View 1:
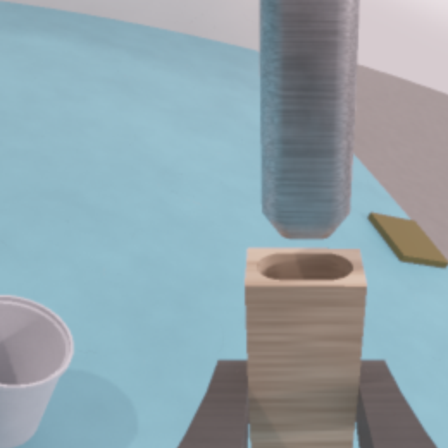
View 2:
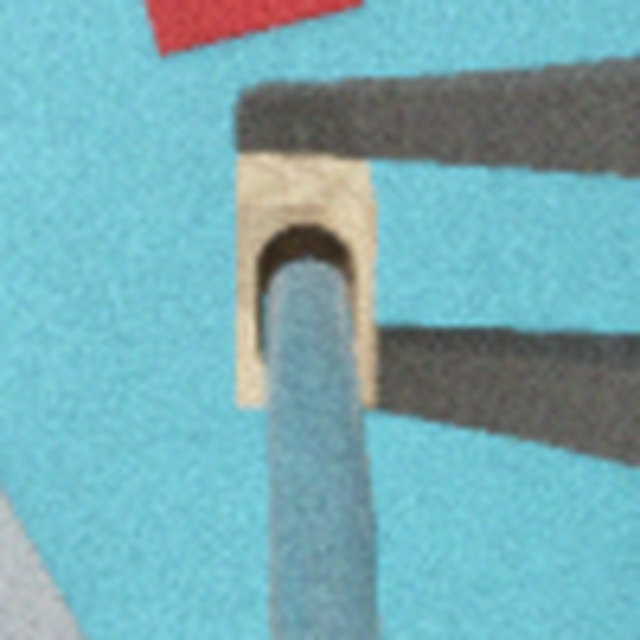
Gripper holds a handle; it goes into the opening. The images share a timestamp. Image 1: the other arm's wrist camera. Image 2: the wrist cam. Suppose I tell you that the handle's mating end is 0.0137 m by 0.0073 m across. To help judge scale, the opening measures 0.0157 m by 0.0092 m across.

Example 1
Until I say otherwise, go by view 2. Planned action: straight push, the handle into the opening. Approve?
Yes. It's lined up and straight, so guide it straight in.
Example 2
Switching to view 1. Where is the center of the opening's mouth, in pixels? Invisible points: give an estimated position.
(304, 266)
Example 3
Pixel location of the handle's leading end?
(305, 233)
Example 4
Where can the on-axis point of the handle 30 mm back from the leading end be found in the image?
(308, 45)
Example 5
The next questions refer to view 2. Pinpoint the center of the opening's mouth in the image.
(306, 306)
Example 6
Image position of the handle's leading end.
(307, 323)
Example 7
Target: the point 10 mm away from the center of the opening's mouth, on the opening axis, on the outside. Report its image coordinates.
(308, 335)
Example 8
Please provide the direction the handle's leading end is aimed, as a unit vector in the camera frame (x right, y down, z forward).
[0.02, -0.49, 0.87]
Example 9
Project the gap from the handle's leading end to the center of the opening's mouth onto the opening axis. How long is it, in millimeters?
6.0 mm
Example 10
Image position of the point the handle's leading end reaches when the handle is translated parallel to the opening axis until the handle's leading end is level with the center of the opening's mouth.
(306, 306)
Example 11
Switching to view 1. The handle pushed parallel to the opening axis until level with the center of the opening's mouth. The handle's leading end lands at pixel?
(304, 266)
